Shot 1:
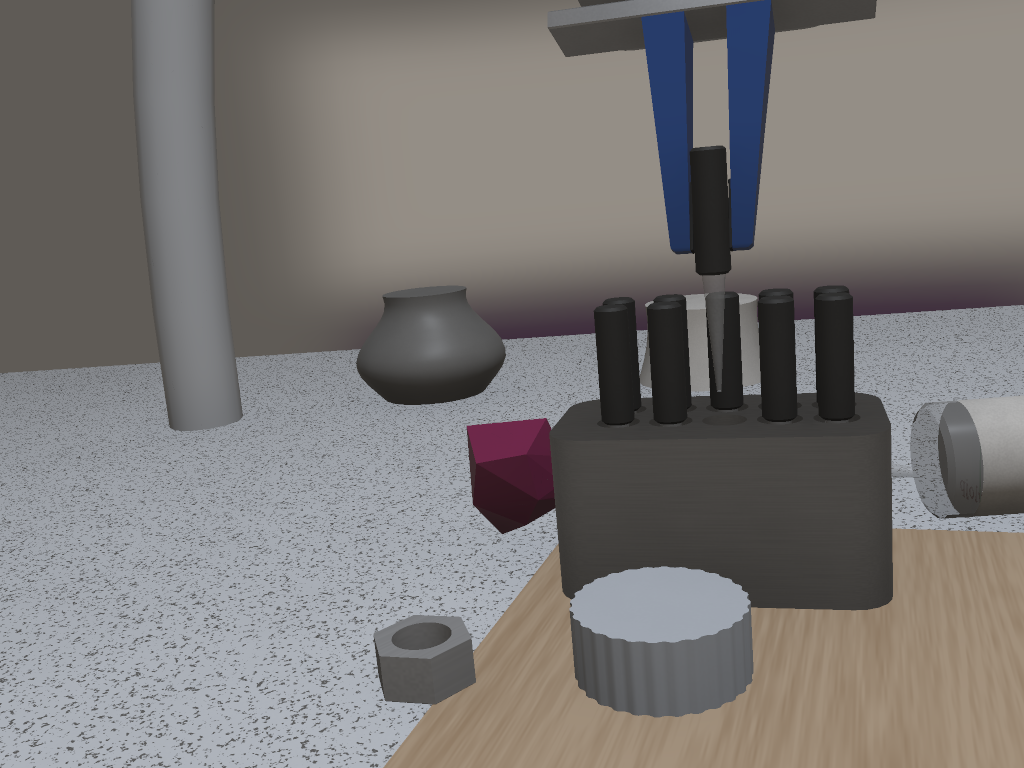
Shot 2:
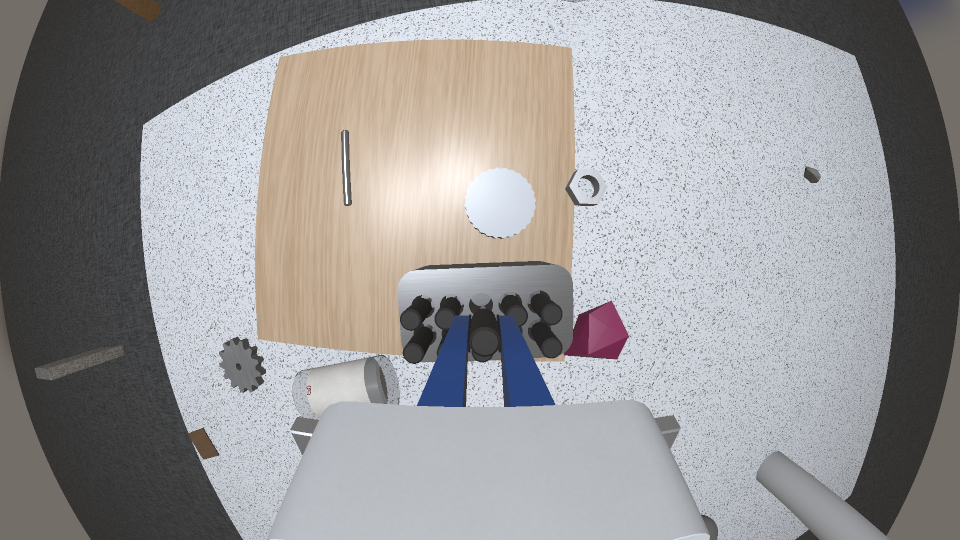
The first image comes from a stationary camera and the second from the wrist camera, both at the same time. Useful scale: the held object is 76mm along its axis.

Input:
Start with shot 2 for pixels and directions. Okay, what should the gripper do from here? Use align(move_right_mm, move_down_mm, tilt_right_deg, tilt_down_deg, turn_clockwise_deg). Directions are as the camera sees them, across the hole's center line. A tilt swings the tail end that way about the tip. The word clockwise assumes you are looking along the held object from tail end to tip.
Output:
align(-1.1, 1.1, 0, 0, 0)
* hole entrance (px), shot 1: [724, 420]
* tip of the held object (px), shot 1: [719, 391]
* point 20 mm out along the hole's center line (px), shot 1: [721, 359]
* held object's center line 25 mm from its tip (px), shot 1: [715, 313]
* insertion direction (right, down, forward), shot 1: [0.09, 0.98, 0.20]
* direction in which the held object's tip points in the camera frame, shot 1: [0.09, 0.98, 0.20]
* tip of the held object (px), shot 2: [483, 305]
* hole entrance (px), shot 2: [481, 304]
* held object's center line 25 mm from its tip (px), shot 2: [483, 314]
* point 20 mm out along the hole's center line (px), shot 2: [481, 311]
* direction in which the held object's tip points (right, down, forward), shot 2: [0.00, -0.07, 1.00]
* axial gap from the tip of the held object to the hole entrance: 10 mm
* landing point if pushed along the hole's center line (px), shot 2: [482, 303]
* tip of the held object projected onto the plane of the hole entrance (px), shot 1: [720, 420]
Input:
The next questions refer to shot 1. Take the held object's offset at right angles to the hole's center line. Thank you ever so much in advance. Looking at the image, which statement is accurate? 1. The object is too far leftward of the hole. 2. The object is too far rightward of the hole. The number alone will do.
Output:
1
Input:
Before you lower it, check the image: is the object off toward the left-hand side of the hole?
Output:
Yes
